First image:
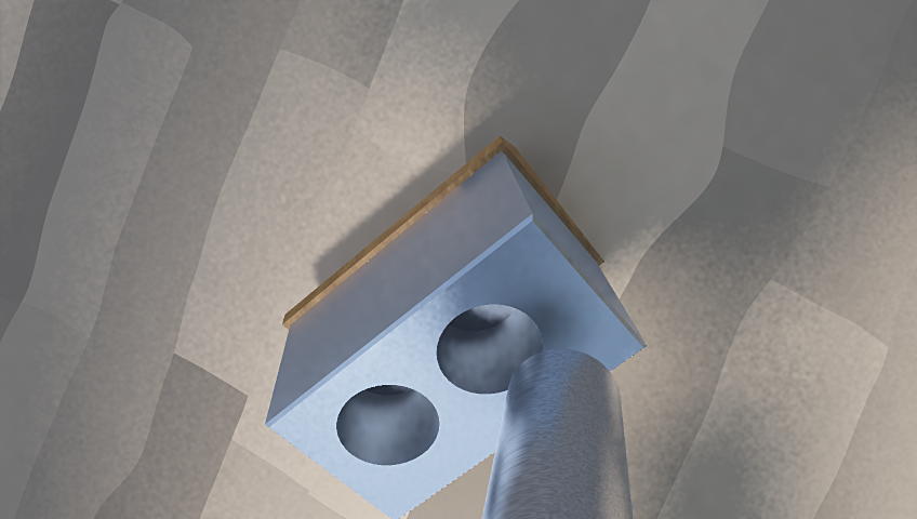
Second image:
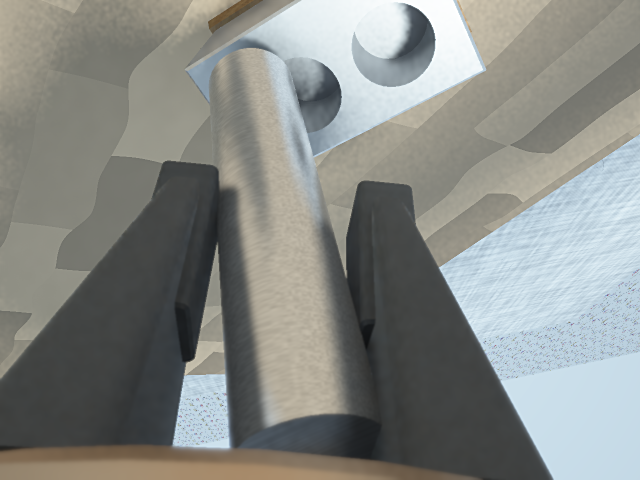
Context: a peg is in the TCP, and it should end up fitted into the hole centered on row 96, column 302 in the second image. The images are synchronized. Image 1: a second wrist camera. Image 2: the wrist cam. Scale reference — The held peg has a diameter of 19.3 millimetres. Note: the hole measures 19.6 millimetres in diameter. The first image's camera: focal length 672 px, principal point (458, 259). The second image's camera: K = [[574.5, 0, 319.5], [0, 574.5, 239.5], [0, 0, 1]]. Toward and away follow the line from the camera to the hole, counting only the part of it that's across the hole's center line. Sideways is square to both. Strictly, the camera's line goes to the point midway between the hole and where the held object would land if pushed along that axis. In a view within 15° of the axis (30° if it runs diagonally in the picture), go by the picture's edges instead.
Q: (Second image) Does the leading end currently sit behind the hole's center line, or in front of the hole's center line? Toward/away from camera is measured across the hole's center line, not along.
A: In front
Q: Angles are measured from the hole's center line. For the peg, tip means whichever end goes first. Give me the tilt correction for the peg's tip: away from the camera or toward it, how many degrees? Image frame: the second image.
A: Away from the camera, 4°
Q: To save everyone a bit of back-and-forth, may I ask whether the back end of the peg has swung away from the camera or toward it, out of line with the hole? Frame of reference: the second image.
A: Away
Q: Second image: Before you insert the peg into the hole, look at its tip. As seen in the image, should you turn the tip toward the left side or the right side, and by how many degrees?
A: The right side, 16 degrees
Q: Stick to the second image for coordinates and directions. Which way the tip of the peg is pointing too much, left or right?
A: It points too much to the left.
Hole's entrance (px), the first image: (489, 350)
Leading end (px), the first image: (563, 399)
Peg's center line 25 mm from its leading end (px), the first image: (558, 493)
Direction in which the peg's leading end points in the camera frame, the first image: [0.17, -0.33, 0.93]
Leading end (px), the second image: (251, 88)
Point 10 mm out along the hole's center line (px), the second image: (298, 112)
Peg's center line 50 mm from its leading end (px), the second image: (275, 236)
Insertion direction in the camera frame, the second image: [0.07, -0.57, 0.82]
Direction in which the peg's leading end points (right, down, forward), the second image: [-0.17, -0.69, 0.71]
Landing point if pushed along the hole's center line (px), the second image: (258, 73)
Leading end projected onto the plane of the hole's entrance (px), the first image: (550, 364)
